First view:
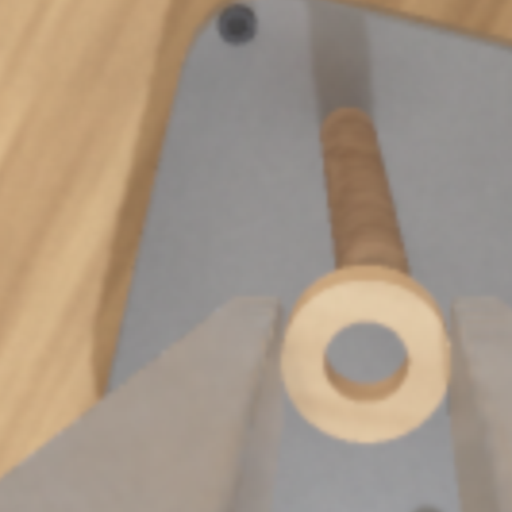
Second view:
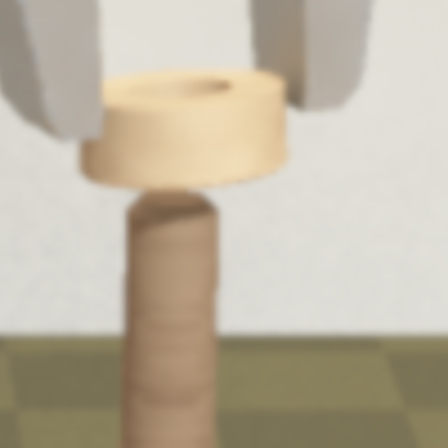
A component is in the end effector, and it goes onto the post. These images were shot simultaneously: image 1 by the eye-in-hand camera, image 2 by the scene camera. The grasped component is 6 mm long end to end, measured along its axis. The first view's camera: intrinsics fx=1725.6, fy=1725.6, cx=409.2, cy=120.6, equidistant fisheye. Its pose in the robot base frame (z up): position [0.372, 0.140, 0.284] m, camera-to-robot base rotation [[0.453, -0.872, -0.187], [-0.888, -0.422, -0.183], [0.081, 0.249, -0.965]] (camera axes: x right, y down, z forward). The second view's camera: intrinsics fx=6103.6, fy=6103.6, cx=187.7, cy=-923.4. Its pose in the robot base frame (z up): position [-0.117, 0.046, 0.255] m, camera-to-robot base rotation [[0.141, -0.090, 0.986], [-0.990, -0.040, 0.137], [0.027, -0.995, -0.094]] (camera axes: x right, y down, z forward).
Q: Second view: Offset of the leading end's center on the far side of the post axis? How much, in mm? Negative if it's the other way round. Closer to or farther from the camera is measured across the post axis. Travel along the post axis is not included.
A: -5.1

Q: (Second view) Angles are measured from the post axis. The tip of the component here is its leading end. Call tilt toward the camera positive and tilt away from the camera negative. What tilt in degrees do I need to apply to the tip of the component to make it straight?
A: -4°

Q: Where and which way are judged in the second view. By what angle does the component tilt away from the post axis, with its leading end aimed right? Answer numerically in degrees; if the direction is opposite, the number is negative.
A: 5

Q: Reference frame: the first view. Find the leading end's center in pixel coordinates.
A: (366, 343)

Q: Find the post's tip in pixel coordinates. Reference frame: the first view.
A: (374, 280)

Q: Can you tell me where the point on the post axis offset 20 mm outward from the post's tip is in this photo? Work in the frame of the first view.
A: (388, 359)

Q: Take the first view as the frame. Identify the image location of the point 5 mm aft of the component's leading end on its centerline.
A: (366, 359)

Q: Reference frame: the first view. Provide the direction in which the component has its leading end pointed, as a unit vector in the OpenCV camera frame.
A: [-0.02, -0.16, 0.99]

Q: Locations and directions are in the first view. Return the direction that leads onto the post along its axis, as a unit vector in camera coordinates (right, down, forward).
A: [-0.08, -0.25, 0.97]

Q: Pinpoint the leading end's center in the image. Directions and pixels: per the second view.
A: (184, 168)

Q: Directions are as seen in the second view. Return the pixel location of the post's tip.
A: (173, 197)

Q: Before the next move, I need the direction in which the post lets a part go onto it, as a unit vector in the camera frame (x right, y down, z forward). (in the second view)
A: [-0.03, 1.00, 0.09]

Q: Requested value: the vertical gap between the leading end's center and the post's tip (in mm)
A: 3.6

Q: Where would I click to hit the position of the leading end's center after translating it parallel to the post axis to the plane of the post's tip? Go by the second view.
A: (182, 216)

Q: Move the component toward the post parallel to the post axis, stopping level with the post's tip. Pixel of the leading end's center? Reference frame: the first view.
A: (364, 330)

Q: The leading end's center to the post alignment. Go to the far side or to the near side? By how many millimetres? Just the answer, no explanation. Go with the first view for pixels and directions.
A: 4.9 mm to the near side

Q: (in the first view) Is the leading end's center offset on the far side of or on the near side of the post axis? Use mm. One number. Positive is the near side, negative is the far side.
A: -4.9
